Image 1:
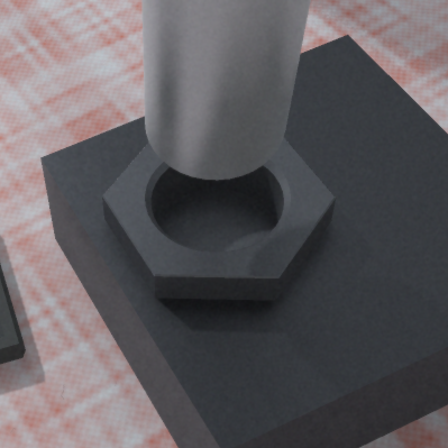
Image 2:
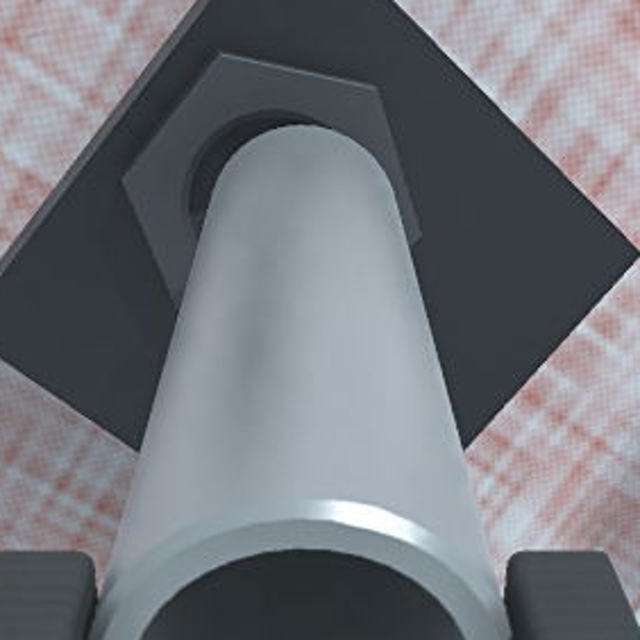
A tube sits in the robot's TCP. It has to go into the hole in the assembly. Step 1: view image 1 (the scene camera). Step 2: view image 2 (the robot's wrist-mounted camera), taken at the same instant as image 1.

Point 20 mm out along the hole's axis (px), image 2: (289, 230)
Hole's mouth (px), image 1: (217, 195)
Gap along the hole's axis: 2.45 cm

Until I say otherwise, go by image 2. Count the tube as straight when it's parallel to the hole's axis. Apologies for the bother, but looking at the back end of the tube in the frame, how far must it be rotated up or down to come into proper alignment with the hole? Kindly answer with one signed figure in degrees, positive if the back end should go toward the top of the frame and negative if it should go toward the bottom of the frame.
+4°

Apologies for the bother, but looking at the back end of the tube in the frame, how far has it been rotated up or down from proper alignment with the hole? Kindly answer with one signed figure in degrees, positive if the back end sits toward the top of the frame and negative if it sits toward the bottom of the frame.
-4°
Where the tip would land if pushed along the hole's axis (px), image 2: (288, 199)
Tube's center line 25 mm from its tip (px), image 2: (304, 264)
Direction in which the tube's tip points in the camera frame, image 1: [0.08, 0.42, 0.90]
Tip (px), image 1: (214, 121)
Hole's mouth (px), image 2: (277, 210)
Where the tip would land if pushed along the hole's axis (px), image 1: (212, 187)

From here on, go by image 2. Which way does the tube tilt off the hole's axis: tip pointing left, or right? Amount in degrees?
Right, 8°

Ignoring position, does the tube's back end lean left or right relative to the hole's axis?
Left

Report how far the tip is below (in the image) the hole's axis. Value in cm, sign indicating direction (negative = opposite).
-0.21

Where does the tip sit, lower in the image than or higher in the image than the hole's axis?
Higher
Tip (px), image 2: (304, 223)

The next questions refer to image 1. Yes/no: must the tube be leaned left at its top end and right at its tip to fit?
yes

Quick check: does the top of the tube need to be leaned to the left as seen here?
Yes.

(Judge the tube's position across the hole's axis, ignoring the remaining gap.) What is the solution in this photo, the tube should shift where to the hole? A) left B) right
B

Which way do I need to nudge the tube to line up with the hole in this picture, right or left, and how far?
Right, 1.3 mm
